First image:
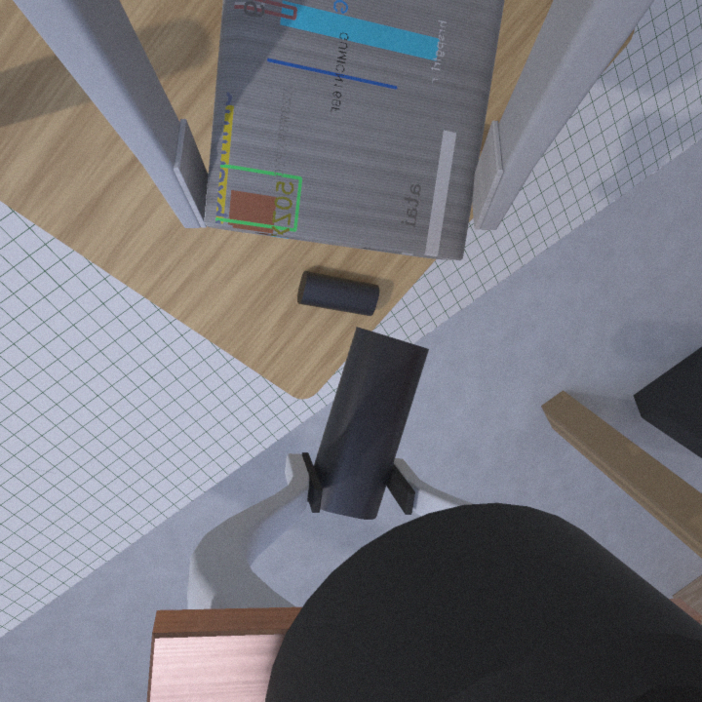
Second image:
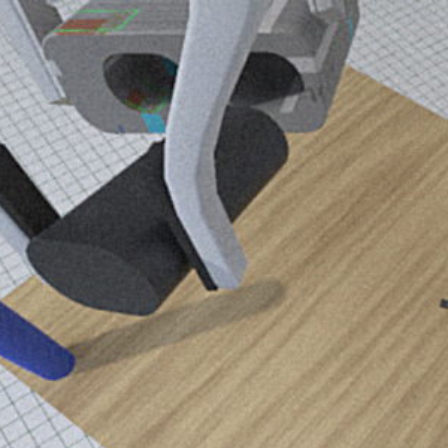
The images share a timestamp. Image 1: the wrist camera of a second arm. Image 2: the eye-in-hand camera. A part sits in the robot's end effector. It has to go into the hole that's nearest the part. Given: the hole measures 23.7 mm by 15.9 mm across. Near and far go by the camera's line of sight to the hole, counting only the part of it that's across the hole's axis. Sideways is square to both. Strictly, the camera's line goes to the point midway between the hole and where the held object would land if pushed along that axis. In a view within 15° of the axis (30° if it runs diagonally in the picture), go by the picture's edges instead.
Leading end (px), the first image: [392, 337]
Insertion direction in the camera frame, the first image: [0.13, -0.98, -0.16]
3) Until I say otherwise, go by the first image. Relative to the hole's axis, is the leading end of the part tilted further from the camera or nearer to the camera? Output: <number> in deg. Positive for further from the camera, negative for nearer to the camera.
8
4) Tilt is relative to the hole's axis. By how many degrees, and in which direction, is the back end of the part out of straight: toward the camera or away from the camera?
8°, toward the camera
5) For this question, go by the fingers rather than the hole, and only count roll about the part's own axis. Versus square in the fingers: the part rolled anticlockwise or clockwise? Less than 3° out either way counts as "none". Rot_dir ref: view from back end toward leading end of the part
none
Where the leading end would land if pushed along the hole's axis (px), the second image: [268, 88]
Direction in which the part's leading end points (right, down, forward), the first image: [0.29, -0.96, -0.04]
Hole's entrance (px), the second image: [260, 83]
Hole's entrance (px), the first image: [400, 253]
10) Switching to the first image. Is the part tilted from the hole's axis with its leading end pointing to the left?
No
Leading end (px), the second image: [243, 138]
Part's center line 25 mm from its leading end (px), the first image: [368, 416]
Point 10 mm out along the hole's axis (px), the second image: [250, 102]
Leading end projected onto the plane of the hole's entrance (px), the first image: [405, 253]
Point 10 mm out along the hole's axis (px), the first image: [396, 287]
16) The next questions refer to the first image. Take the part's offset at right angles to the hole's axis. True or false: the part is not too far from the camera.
False
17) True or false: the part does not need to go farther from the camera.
True
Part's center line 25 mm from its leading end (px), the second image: [185, 192]
